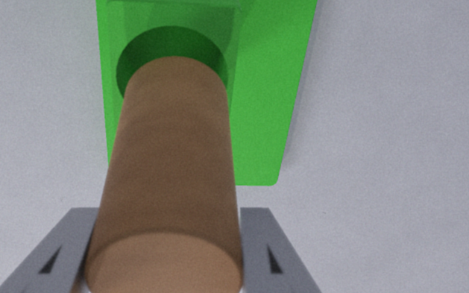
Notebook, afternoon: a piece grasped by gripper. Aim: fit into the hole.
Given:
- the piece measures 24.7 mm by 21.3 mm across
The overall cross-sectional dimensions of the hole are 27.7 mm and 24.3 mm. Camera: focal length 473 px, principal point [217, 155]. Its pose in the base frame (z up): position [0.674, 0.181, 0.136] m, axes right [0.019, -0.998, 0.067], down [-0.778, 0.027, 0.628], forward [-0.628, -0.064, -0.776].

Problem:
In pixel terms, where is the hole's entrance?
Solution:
[172, 78]
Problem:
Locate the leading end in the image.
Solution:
[176, 101]
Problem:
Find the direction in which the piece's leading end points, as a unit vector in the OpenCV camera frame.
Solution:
[-0.03, -0.63, 0.78]
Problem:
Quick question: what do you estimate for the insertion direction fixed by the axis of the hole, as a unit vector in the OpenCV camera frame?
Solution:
[-0.07, -0.63, 0.78]
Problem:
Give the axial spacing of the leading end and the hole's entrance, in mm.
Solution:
6 mm
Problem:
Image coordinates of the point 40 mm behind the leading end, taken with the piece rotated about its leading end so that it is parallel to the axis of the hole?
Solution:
[176, 252]
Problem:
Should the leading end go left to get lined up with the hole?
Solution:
yes
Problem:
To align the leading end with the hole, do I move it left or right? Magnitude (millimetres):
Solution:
left, 1 mm
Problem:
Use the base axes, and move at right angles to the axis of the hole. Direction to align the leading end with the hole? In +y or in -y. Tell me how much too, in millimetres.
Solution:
+y, 1 mm
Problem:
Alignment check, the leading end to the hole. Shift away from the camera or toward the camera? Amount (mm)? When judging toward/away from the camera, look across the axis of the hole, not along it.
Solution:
toward, 2 mm
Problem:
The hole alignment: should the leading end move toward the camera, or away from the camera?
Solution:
toward
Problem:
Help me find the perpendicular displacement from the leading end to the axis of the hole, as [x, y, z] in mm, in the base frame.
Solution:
[1.7, 0.8, 0.0]
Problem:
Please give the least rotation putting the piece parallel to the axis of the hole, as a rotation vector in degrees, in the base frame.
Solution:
[2, 0, 0]
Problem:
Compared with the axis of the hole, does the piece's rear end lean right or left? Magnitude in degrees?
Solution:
left, 2.0°
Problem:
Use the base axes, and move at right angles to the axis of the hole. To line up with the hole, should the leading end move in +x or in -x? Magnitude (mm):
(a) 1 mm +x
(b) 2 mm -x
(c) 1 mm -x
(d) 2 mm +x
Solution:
d
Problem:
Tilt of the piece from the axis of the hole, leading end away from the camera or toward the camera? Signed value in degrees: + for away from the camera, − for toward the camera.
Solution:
0.0
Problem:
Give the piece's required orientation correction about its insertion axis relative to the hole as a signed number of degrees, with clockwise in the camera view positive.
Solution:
4.6°
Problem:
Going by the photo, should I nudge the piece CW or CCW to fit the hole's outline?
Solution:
Nudge it 4.6° CW.
